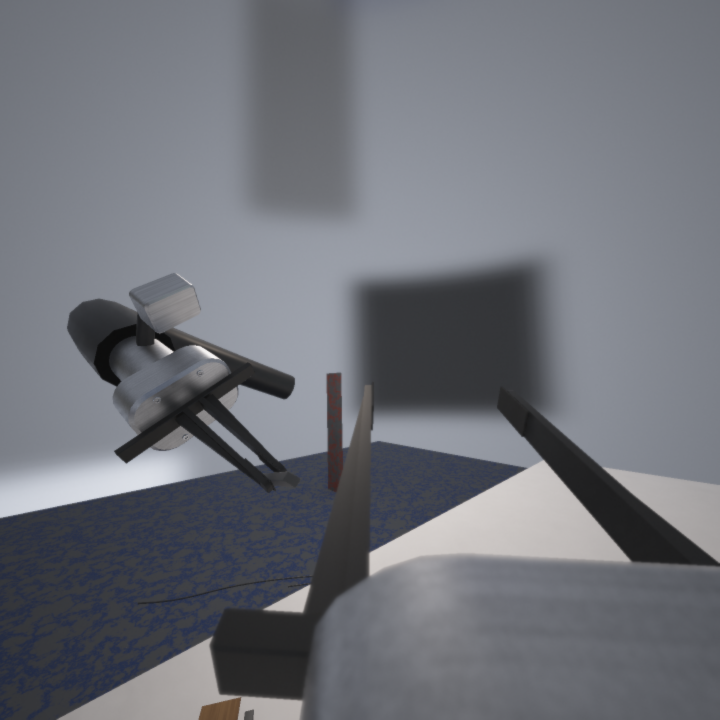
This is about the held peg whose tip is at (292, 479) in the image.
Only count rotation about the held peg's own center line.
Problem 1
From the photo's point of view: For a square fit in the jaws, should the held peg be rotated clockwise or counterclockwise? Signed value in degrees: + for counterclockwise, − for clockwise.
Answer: -18.6
